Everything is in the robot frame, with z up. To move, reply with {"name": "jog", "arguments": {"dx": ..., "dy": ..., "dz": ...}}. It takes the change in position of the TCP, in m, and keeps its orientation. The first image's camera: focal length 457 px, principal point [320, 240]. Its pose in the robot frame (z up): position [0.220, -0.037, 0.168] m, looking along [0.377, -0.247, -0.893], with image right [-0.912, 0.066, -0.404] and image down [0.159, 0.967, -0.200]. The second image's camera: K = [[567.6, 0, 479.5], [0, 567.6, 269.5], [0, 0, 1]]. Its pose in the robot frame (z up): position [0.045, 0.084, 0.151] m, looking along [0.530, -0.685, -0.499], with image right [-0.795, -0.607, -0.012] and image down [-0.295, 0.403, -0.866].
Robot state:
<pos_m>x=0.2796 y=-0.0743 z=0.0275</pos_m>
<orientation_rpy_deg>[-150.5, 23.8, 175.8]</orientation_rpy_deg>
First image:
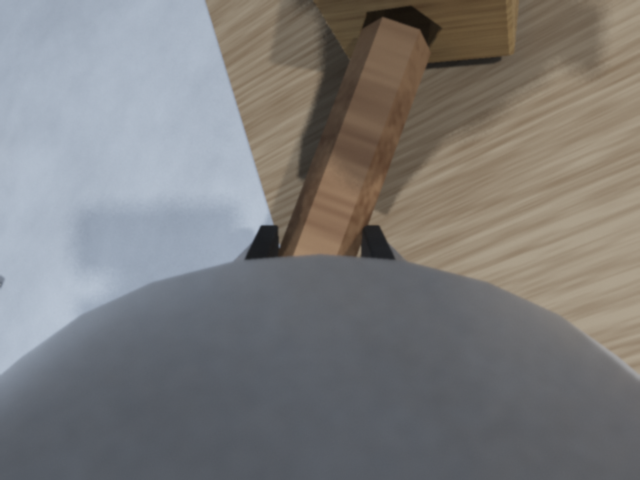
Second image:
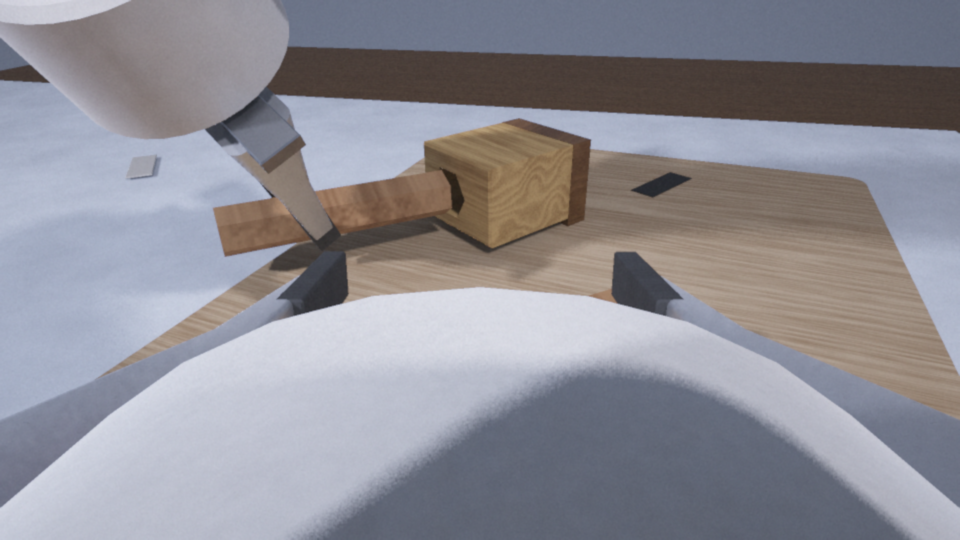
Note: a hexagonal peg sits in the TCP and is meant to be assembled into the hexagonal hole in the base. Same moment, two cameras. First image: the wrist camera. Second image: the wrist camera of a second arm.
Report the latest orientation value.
[-150.5, 23.8, 175.8]
